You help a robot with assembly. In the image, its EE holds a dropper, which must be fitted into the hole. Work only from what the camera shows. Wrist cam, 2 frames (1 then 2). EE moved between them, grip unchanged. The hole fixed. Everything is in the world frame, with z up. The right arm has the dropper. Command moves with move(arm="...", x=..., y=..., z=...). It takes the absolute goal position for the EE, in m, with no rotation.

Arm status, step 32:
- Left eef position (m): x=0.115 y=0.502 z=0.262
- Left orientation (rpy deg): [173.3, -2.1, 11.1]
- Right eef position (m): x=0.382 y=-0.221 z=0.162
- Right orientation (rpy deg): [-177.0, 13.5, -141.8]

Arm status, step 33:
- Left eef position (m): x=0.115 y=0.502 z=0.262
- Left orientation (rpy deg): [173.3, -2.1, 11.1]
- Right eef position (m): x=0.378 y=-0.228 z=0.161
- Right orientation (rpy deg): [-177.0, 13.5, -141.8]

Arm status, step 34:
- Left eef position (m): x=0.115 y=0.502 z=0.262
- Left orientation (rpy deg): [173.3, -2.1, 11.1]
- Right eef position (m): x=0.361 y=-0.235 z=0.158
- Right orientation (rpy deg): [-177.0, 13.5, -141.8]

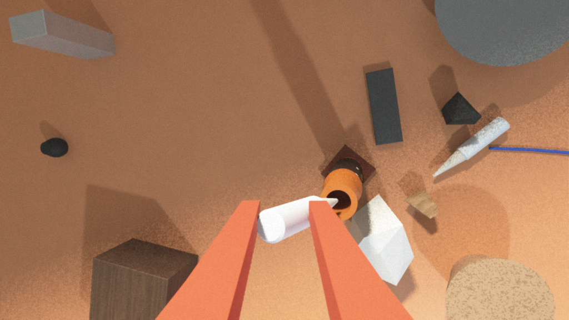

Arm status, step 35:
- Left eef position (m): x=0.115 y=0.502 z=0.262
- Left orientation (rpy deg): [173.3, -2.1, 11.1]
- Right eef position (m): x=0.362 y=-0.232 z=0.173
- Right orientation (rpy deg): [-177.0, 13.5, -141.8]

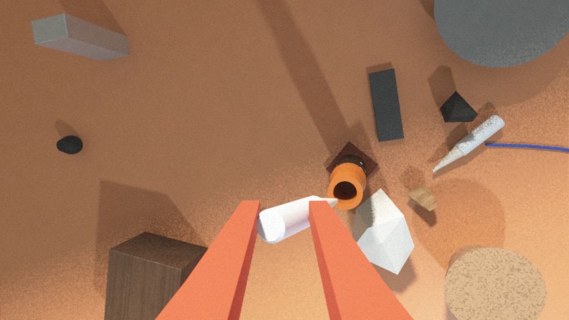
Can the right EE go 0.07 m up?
move(arm="right", x=0.362, y=-0.232, z=0.243)
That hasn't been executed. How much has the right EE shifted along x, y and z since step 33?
x=-0.016 y=-0.004 z=0.012
